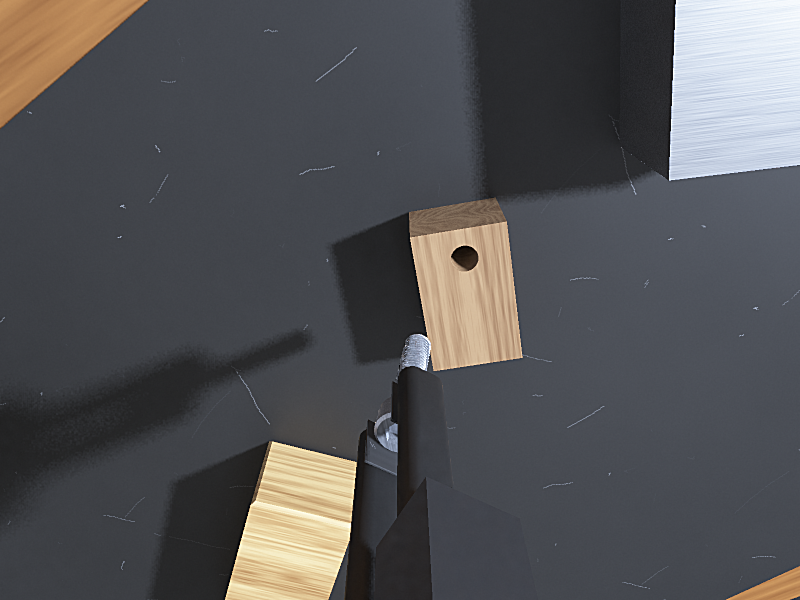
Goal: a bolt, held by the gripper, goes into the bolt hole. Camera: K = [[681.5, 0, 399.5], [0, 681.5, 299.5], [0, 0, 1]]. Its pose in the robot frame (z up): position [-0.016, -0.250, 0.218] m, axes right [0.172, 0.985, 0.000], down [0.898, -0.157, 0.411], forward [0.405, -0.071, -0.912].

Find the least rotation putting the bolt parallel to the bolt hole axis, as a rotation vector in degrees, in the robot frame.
[-8, -1, 0]
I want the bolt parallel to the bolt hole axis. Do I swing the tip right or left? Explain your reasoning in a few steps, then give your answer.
Tip at (417, 344)
10 mm back along its center line: (414, 362)
If it were straight, that would be at (418, 361)
The difference has a component of 4.8 px left
At about 3.51 px/mm, that's 4.8 / 3.51 = 1.4 mm
Its rear end leans asin(1.4 / 10) = 8° that way, so its tip points right
So: left
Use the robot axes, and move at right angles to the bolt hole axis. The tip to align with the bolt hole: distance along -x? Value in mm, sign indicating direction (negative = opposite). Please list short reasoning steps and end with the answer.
Move right ≈ 17.3 mm, along [0.03, 1.00, 0.00]
Move farther from the camera ≈ -20.3 mm, along [1.00, -0.03, 0.00]
x: 17.3 × 0.03 + -20.3 × 1.0 = -19.8 mm
So: 19.8
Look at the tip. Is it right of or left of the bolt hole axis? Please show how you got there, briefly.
Tip at (417, 344), bolt hole at (464, 258)
Gap along the axis ≈ 12.5 mm
Pushed straight in, it lands at (416, 326)
Its miss has a component of 56.3 px left
Scale that way ≈ 3.26 px/mm
Offset = 56.3 / 3.26 = 17.3 mm
So: left
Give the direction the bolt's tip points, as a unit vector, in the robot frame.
[-0.02, 0.14, -0.99]
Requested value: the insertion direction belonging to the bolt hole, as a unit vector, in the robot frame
[0.00, 0.00, -1.00]
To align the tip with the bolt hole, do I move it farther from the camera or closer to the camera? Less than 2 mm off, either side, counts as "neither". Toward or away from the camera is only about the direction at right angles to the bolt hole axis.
closer
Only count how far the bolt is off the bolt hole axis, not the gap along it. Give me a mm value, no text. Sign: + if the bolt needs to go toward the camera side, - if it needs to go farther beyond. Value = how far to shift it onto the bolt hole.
20.3
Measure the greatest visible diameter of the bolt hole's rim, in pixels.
28
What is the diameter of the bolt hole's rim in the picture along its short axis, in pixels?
26
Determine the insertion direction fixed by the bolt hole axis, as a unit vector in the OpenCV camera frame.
[0.00, -0.41, 0.91]
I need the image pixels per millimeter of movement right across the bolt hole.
3.3
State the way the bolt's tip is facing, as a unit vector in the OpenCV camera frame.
[0.13, -0.45, 0.88]
